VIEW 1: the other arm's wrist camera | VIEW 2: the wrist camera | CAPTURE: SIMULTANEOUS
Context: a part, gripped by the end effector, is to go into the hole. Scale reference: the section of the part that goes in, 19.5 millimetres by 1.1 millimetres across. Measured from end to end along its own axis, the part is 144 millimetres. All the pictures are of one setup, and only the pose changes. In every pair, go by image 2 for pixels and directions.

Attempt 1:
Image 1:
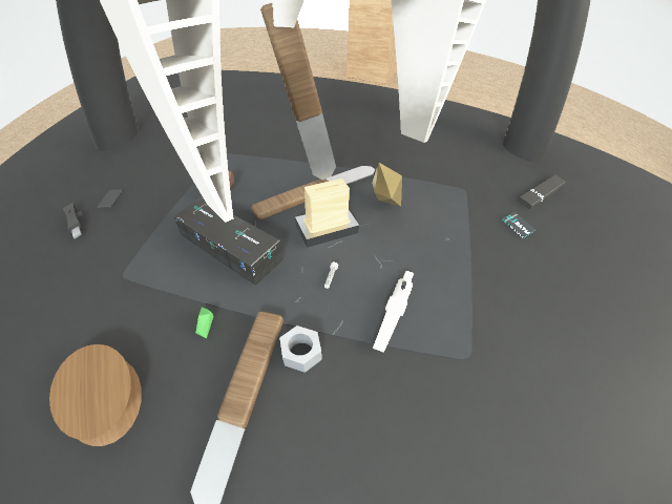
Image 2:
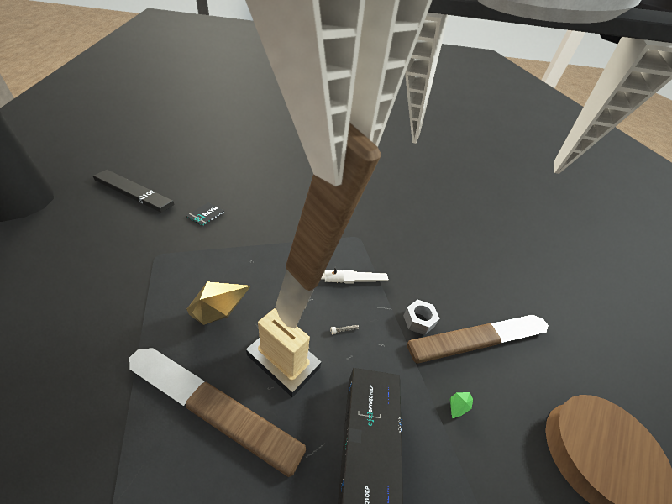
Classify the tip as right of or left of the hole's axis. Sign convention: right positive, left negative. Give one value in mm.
0.0

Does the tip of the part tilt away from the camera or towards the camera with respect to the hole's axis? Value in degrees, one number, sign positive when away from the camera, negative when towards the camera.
10

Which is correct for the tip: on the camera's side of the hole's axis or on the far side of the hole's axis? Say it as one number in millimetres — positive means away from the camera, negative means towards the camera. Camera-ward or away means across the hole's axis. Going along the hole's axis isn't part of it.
-0.2

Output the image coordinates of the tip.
(283,321)

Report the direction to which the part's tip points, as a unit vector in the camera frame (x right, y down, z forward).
[-0.30, 0.55, 0.78]

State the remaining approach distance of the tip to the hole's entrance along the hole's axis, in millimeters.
9.6 mm

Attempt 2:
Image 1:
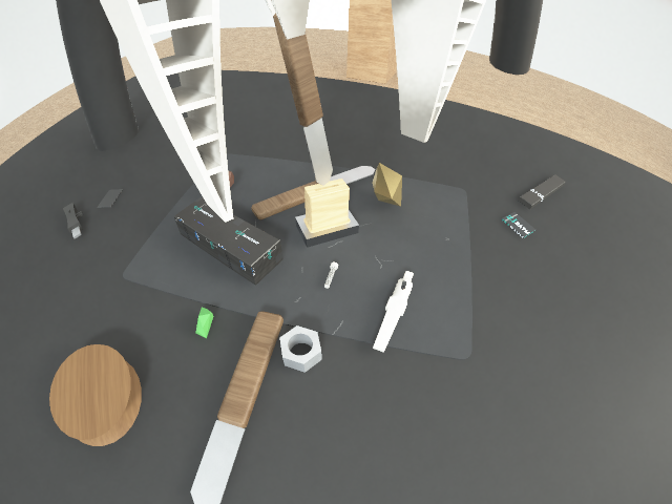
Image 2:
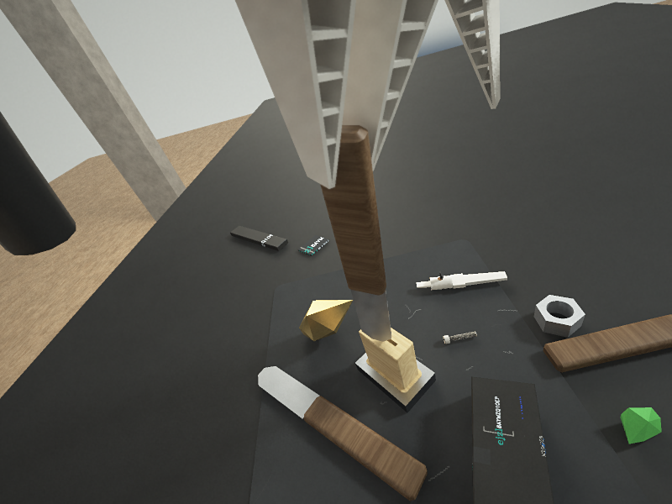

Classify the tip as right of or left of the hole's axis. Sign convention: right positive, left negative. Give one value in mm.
-4.9

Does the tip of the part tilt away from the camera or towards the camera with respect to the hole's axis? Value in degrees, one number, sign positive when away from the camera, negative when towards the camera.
10

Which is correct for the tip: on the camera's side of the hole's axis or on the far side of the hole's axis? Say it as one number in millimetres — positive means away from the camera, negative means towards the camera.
-1.5

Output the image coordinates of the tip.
(377,339)

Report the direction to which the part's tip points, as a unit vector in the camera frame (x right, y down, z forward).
[0.18, 0.64, 0.74]

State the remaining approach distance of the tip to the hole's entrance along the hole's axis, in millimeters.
0.7 mm

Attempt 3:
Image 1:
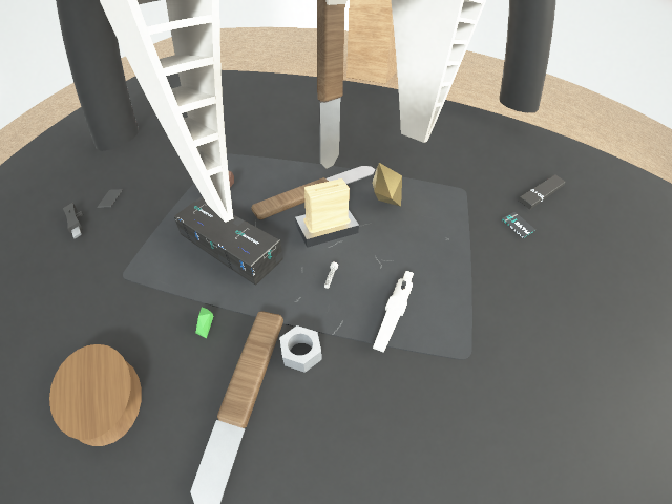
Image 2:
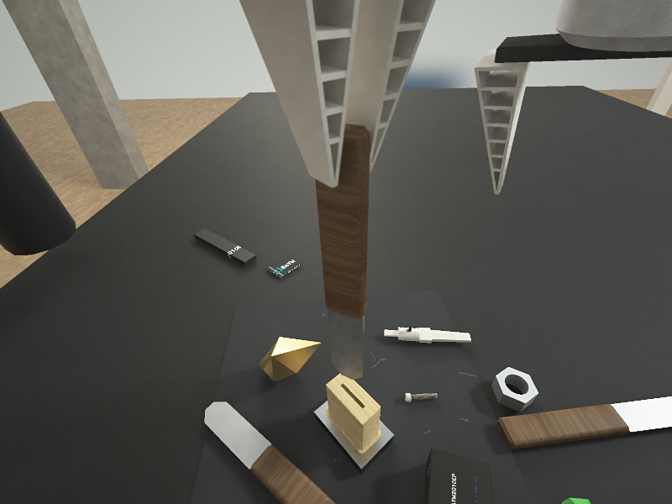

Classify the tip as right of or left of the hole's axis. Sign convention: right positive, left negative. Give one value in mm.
-2.9

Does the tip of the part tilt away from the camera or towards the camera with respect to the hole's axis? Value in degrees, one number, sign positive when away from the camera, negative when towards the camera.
0

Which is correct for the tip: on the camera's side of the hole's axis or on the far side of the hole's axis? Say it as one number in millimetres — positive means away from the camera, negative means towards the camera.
1.3

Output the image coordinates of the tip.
(347,377)

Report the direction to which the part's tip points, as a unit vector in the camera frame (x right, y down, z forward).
[0.03, 0.78, 0.62]

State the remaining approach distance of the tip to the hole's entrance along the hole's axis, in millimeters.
19.0 mm

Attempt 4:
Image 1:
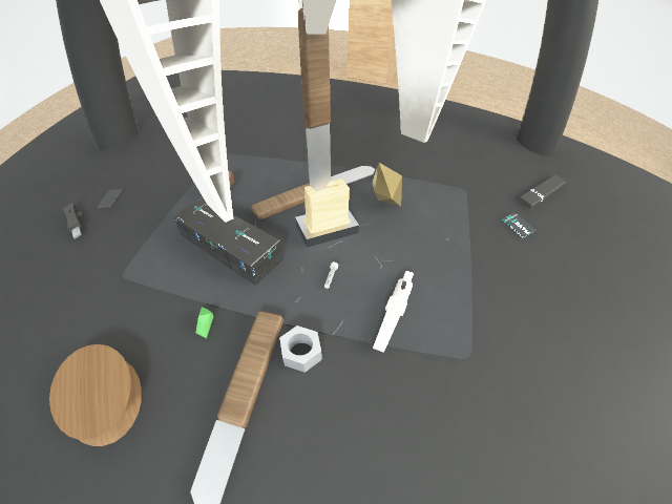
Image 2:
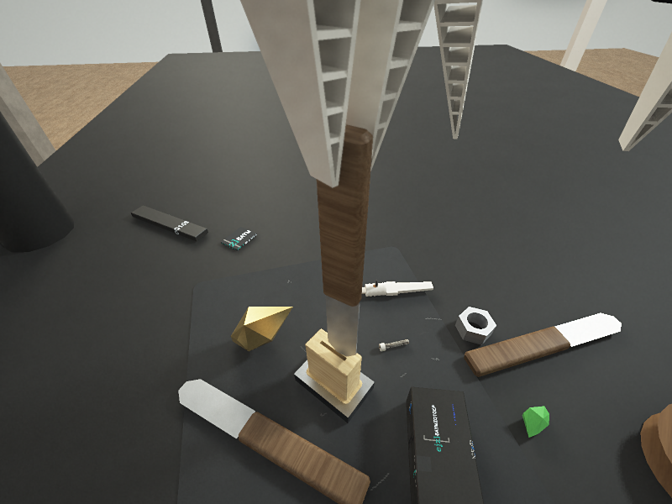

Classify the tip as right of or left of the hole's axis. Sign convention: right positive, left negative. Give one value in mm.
5.7

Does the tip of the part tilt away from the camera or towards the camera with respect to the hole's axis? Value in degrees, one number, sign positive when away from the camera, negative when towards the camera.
2

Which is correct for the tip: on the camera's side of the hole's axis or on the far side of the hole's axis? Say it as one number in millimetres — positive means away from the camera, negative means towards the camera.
-2.6

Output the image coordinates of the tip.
(341,353)

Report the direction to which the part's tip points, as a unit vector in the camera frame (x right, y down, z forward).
[0.00, 0.70, 0.71]

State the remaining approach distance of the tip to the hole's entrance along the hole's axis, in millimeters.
0.2 mm
